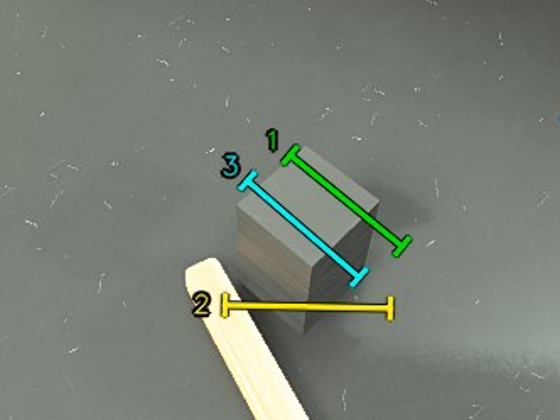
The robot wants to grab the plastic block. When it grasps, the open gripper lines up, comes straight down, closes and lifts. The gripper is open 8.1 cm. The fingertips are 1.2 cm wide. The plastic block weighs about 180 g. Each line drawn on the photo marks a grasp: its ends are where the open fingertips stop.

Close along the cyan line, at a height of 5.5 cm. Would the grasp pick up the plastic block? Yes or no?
Yes
